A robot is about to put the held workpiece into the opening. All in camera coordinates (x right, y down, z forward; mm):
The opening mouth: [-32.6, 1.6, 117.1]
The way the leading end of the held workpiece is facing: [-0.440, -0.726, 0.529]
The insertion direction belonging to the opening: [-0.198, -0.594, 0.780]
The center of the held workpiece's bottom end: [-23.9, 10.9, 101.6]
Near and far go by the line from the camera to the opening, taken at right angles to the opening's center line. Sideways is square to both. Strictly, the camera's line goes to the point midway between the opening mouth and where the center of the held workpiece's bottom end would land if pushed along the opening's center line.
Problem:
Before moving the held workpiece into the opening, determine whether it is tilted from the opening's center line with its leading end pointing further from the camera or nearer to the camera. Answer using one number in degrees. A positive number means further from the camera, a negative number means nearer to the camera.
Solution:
-12.9
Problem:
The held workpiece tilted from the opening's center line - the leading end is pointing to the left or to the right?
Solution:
left
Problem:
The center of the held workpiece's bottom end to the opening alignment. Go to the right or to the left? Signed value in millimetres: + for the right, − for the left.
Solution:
-4.6
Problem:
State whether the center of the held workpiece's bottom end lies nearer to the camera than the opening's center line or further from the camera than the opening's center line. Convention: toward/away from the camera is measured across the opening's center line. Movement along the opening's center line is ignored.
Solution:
nearer
